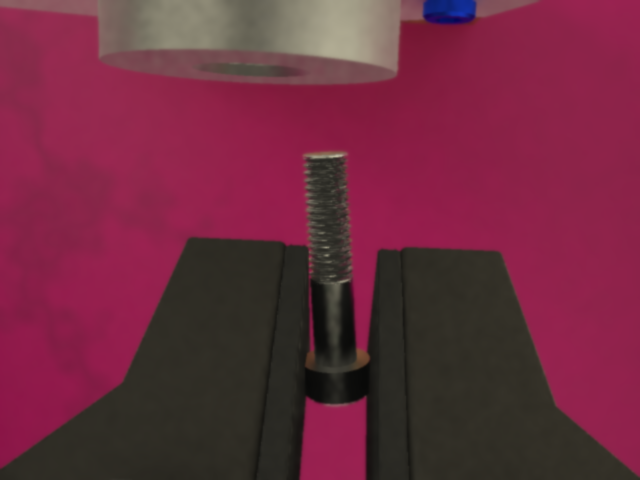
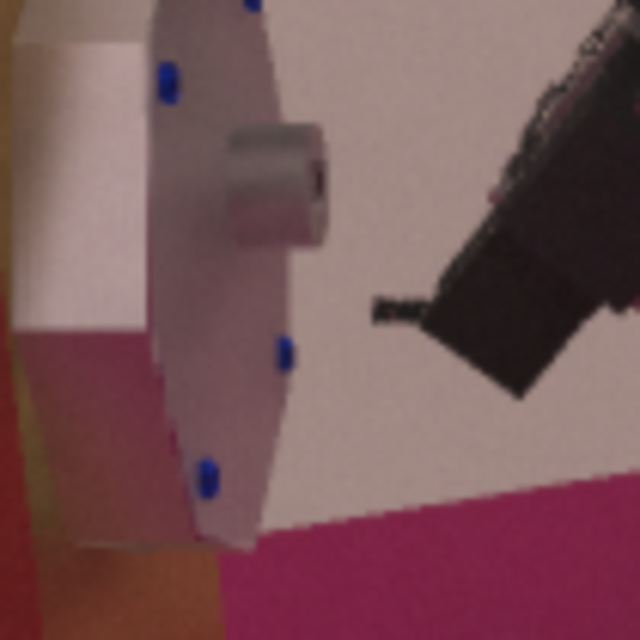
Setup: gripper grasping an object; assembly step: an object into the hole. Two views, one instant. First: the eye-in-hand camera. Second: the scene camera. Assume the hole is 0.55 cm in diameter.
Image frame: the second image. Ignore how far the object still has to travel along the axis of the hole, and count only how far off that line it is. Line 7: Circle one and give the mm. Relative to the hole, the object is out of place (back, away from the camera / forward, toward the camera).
Back, away from the camera, 8 mm

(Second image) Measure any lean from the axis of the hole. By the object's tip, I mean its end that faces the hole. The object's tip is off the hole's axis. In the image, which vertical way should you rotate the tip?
Down

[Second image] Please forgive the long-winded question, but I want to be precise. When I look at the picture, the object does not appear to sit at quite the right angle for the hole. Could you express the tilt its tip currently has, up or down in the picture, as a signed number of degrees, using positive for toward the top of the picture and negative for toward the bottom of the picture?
+2°

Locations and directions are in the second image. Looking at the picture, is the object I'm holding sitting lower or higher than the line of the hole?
lower

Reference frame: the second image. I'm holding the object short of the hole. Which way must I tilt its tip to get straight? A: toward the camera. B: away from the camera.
B
